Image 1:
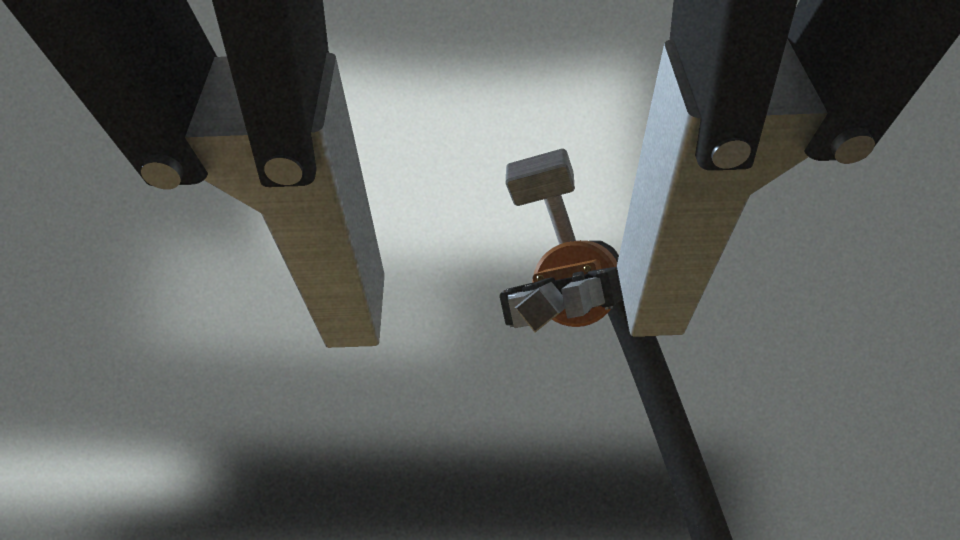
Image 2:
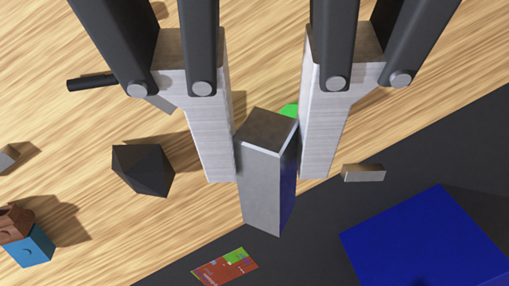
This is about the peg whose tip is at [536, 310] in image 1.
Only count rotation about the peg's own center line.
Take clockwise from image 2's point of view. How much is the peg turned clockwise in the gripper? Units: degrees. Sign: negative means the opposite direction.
+28
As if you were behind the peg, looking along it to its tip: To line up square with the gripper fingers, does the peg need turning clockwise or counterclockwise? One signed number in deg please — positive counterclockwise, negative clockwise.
+28
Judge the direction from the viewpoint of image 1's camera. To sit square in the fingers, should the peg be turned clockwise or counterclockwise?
clockwise
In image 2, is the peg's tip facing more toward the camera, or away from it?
away
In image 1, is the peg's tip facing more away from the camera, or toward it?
toward
